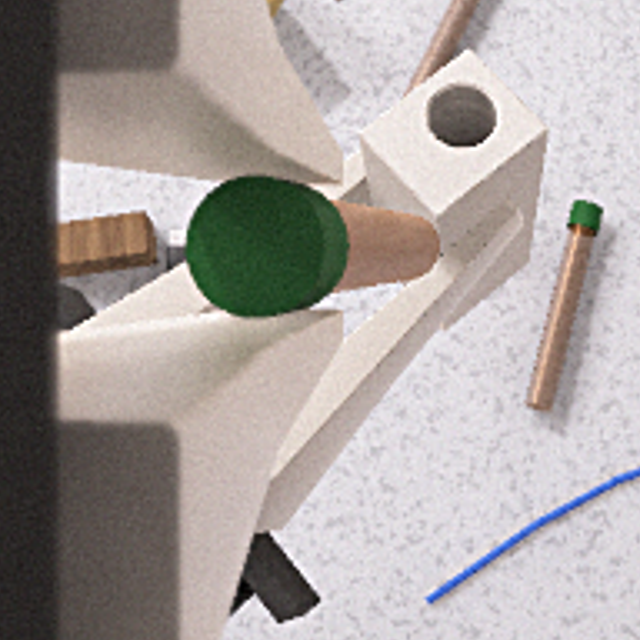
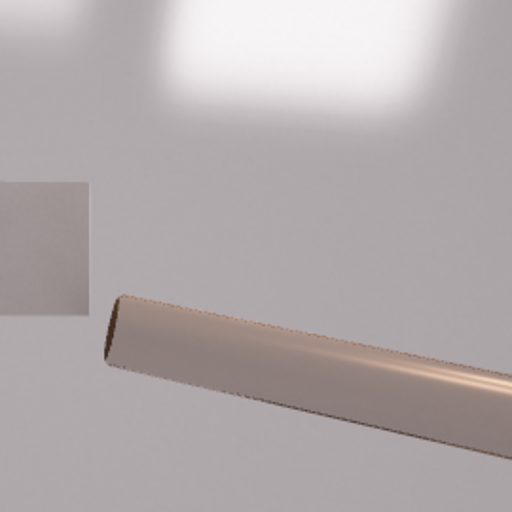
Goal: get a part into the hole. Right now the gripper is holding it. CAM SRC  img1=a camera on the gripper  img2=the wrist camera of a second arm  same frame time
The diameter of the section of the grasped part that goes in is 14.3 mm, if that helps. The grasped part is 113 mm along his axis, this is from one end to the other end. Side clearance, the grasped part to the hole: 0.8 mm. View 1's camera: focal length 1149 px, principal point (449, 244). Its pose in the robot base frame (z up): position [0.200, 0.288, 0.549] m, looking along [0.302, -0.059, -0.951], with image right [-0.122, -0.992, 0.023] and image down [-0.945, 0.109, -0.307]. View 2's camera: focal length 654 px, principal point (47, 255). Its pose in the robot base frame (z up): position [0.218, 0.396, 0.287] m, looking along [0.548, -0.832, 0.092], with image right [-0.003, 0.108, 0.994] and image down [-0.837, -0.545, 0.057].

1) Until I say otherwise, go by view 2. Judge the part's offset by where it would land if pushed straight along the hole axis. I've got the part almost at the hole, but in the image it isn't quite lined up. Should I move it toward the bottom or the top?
top
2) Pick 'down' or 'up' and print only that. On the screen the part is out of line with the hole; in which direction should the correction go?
up
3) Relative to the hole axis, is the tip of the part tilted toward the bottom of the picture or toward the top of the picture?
Up
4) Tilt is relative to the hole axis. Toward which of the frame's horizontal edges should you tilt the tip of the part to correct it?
Toward the bottom edge
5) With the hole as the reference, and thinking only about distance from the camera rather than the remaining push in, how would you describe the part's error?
Closer to the camera than the target
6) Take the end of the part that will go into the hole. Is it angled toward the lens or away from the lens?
Away from the lens
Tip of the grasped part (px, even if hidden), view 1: (408, 246)
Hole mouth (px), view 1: (462, 115)
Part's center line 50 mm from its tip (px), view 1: (361, 246)
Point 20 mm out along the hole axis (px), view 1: (462, 72)
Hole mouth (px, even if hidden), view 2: (78, 242)
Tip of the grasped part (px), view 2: (111, 328)
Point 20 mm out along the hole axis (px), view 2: (159, 243)
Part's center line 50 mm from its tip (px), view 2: (384, 389)
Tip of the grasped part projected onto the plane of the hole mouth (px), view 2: (99, 329)
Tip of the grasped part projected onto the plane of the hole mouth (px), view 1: (408, 250)
